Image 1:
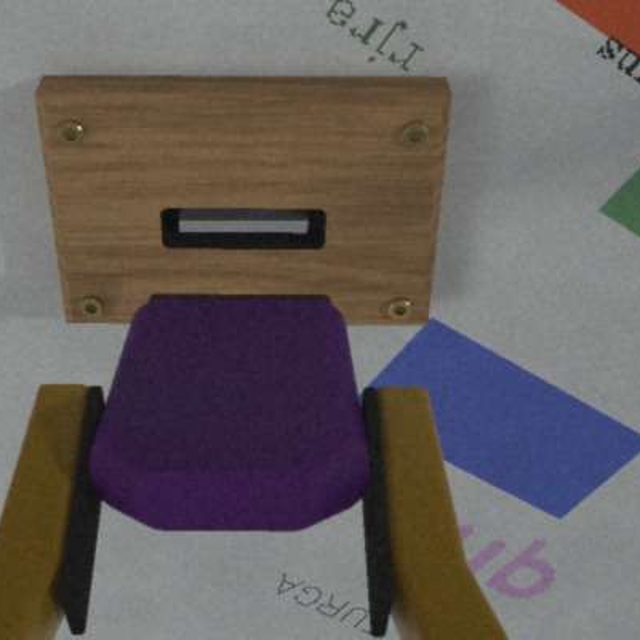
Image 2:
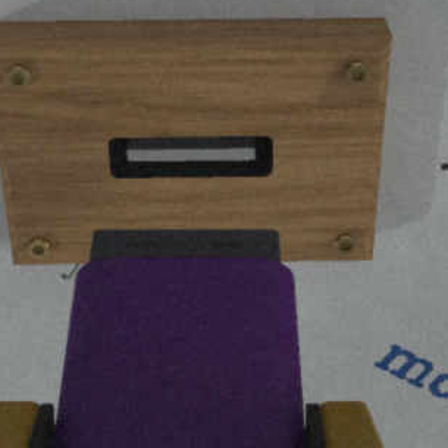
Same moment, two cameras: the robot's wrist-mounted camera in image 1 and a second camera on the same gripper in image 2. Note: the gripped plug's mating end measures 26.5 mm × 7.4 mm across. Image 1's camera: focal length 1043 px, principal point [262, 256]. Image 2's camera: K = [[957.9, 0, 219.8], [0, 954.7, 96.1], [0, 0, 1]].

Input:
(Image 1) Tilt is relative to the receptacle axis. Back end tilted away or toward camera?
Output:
toward
